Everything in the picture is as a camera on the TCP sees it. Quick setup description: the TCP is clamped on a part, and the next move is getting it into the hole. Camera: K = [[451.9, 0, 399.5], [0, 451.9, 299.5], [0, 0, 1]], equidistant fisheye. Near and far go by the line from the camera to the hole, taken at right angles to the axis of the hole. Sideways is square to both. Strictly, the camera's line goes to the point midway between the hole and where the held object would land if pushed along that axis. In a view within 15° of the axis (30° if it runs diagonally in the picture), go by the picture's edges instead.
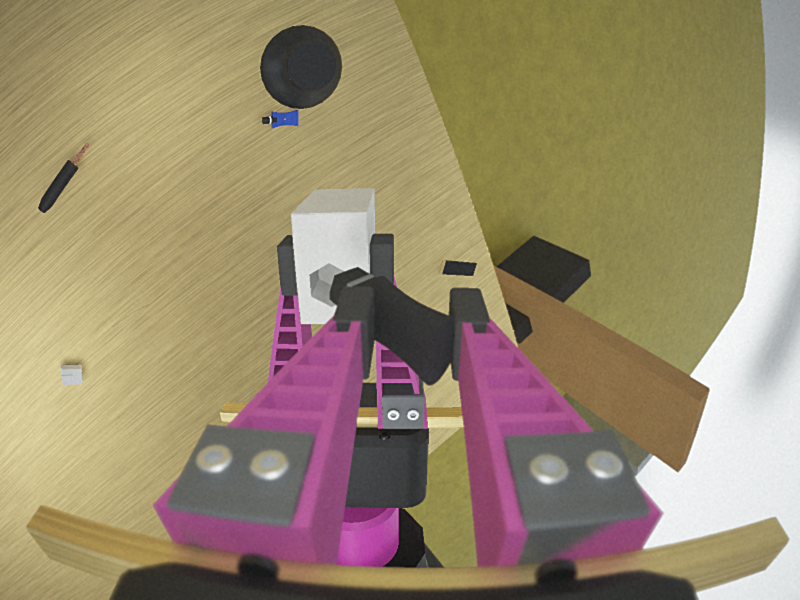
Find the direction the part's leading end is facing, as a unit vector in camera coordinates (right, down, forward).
[-0.56, -0.35, 0.75]

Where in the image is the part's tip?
[345, 286]

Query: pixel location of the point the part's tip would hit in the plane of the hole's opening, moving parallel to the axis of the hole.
[349, 270]

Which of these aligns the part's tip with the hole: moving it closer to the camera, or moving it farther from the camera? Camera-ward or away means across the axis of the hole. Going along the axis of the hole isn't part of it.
farther

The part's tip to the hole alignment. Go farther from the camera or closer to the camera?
farther

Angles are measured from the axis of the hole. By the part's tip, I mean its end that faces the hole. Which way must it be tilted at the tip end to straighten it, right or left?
right

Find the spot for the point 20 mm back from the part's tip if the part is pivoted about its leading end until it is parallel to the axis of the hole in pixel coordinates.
[337, 313]

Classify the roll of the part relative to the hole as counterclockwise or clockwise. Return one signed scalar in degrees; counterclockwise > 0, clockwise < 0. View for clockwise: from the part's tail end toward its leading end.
-21

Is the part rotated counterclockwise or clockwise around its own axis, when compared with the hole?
clockwise

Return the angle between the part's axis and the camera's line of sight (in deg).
35

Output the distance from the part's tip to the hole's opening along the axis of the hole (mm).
13.4

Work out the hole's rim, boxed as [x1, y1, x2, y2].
[309, 264, 351, 306]

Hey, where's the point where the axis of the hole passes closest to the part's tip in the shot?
[324, 301]

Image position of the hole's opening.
[330, 285]

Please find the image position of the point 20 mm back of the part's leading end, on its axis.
[378, 309]
